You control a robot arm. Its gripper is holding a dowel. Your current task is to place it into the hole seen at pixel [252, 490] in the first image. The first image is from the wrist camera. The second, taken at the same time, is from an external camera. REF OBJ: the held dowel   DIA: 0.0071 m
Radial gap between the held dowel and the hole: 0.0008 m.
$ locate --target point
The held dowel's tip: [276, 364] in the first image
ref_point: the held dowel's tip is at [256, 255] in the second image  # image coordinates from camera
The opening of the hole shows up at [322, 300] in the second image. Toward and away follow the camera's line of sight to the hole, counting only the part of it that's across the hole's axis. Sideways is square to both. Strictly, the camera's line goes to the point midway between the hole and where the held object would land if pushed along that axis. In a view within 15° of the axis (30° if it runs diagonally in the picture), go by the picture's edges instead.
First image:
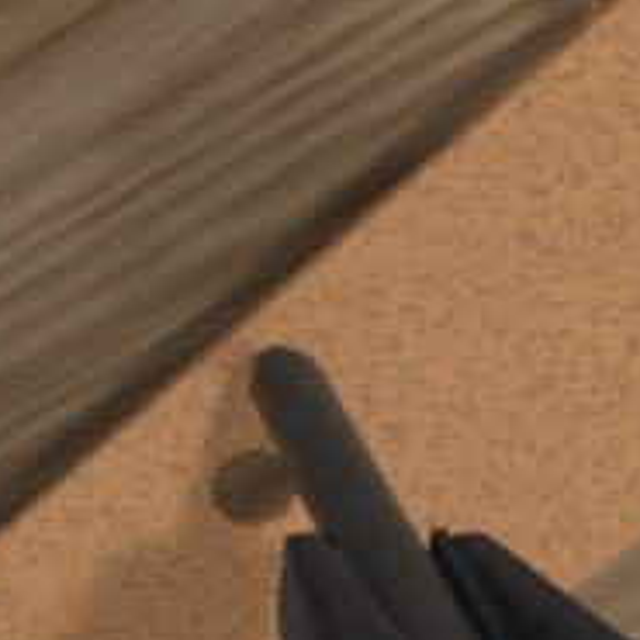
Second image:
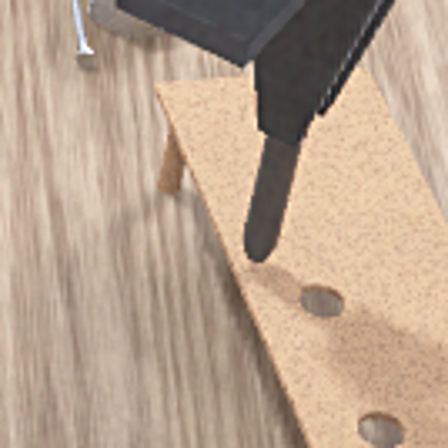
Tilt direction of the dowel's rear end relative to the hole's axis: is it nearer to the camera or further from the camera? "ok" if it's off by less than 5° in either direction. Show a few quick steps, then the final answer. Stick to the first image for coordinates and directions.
If it were straight, the dowel would be seen about 29° from end-on
It's seen about 29° from end-on
Its rear end leans 29 - 29 = 0°
Answer: ok

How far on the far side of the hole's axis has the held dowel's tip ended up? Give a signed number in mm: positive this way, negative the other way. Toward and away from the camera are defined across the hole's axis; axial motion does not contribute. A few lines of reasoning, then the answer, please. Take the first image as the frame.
The first image: tip at [276, 364], hole at [252, 490]
The second image: tip at [256, 255], hole at [322, 300]
Let g be the gap along the axis, d the offset away from the first image's camera, and s the offset to the right in the first image
s ≈ 7.3 mm
In the first image it looks -10.1 mm out along the axis: 0.53 g + 0.84 d - 0.03 s = -10.1
In the second image it looks 5.0 mm out along the axis: 0.73 g + 0.12 d + 0.67 s = 5.0
Solving: g = 2.3 mm, d = -13.2 mm
Answer: -13.2

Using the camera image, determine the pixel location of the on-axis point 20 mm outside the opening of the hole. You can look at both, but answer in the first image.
[301, 601]

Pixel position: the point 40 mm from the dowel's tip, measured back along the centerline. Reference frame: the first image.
[397, 590]

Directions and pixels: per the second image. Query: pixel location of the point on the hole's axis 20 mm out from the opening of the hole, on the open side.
[343, 224]

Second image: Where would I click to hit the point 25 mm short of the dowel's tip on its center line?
[279, 158]

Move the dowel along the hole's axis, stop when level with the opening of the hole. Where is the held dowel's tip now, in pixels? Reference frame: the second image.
[254, 264]

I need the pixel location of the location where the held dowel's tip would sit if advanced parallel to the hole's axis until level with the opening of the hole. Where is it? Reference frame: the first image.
[270, 354]

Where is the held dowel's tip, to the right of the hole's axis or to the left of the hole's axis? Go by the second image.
Left

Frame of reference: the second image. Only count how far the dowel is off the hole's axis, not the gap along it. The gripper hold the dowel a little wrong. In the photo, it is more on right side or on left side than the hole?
Left side
